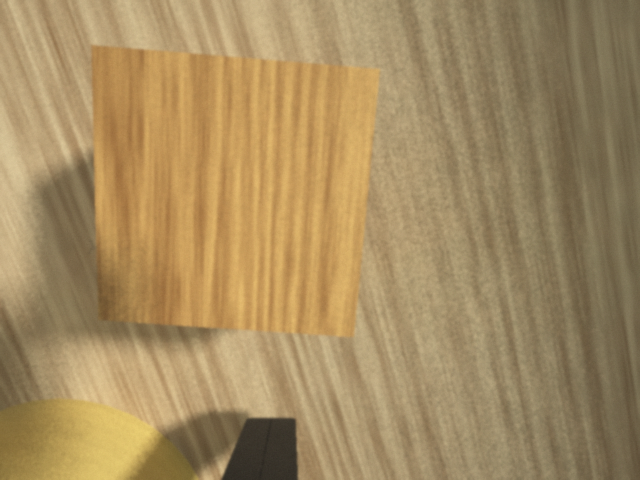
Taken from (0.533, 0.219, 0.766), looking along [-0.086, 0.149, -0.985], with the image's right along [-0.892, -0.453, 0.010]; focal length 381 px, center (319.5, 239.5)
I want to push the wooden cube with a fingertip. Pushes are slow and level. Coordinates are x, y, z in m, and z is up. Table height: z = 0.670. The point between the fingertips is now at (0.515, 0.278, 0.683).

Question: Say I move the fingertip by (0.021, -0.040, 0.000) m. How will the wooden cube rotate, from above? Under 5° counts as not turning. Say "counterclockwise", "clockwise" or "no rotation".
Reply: no rotation

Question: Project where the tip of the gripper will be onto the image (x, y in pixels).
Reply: (262, 244)

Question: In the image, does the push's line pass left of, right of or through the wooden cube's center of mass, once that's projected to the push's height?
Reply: Through it

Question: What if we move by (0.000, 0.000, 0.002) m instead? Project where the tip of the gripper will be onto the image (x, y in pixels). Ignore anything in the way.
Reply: (271, 432)
